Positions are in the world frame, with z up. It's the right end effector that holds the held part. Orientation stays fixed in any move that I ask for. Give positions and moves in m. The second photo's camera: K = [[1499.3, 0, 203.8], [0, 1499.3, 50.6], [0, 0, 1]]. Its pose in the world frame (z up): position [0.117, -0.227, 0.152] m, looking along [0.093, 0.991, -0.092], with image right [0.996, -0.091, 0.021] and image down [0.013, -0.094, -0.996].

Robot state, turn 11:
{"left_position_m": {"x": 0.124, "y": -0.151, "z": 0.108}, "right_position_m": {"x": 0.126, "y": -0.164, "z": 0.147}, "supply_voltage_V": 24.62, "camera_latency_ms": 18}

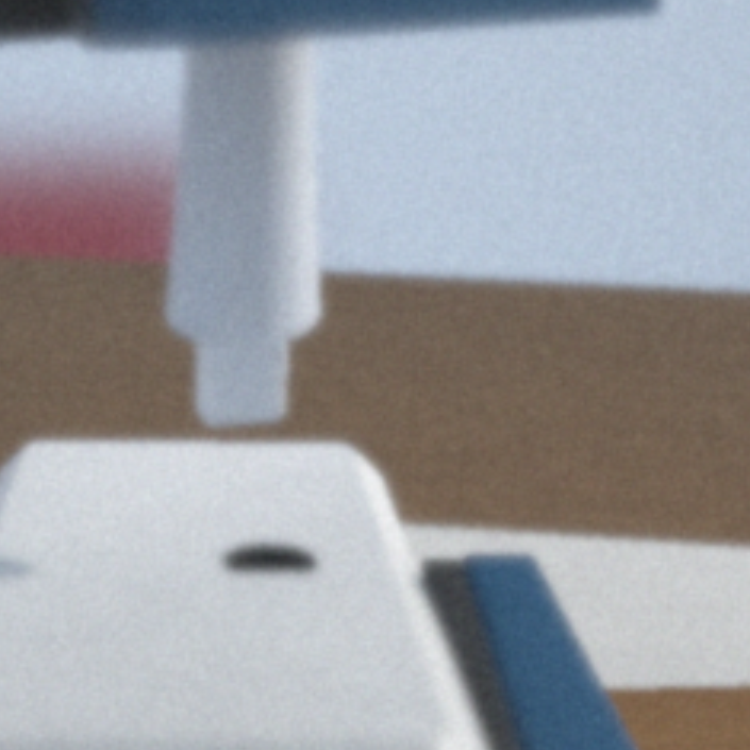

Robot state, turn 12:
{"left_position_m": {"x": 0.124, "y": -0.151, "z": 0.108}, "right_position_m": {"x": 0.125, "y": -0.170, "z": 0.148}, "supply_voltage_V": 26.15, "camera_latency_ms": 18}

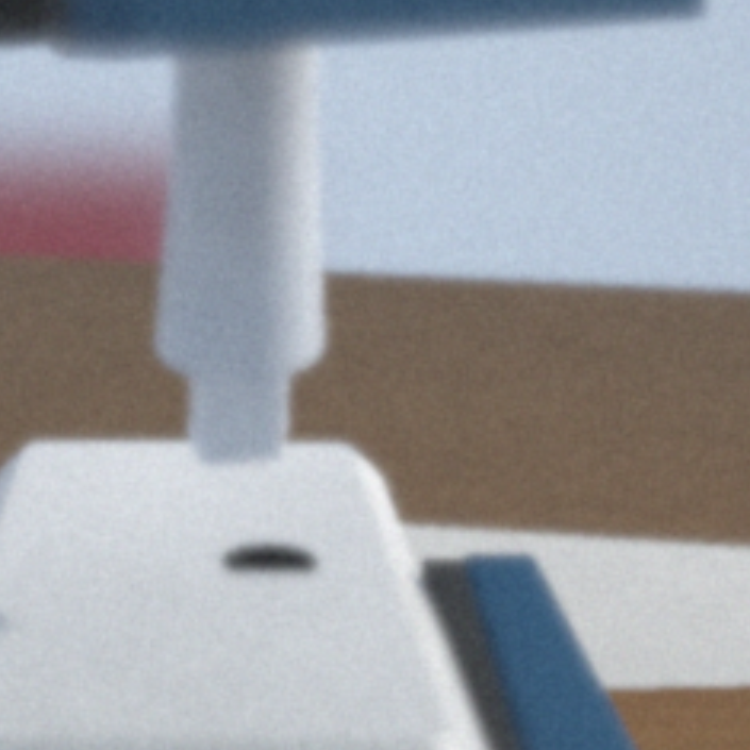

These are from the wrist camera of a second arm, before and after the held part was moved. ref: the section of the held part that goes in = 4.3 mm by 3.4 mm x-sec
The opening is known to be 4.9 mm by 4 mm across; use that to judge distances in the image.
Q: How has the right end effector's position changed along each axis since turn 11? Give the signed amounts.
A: {"x": -0.001, "y": -0.006, "z": 0.001}
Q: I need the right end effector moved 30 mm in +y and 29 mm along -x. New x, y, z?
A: {"x": 0.096, "y": -0.140, "z": 0.148}
